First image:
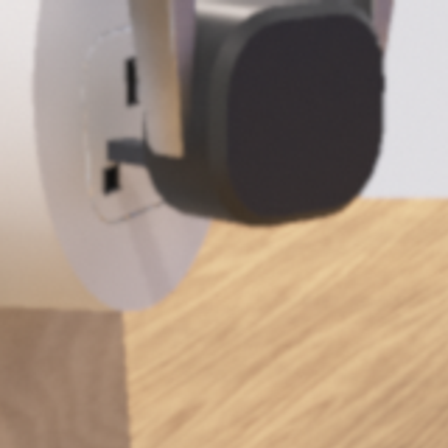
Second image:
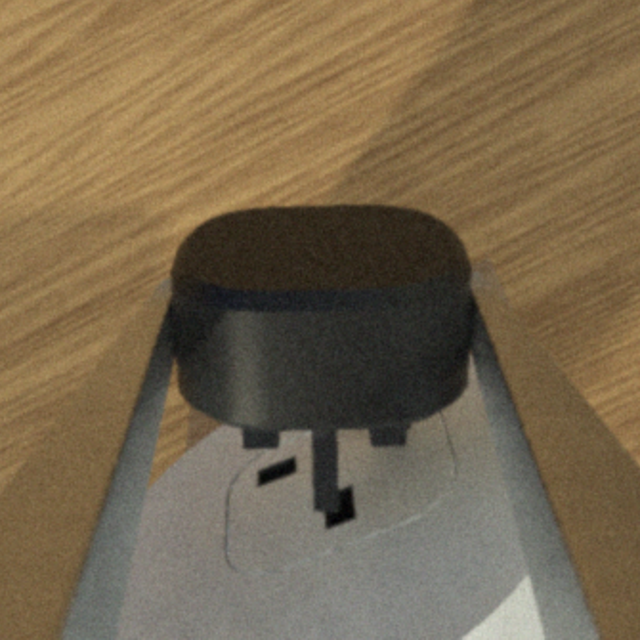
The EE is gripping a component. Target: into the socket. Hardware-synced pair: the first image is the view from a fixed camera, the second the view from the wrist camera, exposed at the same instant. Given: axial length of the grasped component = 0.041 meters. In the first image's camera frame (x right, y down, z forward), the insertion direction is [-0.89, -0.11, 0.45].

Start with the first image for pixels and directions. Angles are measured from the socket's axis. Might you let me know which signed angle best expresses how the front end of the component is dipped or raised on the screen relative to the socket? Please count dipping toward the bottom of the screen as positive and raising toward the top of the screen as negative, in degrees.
-5.4°
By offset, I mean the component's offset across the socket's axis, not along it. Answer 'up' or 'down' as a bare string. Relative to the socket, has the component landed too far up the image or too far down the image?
up
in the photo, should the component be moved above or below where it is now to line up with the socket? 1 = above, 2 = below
2
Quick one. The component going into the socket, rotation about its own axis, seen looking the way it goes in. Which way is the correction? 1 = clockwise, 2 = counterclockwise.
2
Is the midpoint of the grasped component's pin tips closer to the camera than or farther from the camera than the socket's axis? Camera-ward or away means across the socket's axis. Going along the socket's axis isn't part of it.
Closer
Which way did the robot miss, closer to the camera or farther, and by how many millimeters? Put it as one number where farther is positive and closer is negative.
-0.9 mm
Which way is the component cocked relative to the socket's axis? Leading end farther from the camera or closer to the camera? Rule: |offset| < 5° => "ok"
Farther
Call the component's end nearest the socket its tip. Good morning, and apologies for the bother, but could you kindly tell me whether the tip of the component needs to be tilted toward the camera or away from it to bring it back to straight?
Toward
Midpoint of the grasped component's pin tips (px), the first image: (158, 93)
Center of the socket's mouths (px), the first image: (134, 120)
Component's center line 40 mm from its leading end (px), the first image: (303, 115)
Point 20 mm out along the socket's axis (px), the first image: (226, 122)
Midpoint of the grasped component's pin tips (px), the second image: (325, 473)
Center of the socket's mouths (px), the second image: (336, 480)
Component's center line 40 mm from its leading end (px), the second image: (320, 249)
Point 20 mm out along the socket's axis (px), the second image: (290, 387)
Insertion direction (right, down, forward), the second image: [0.38, 0.86, 0.34]
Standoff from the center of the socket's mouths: 5.7 mm
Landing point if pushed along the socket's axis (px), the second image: (338, 499)
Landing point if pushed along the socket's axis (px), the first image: (132, 92)
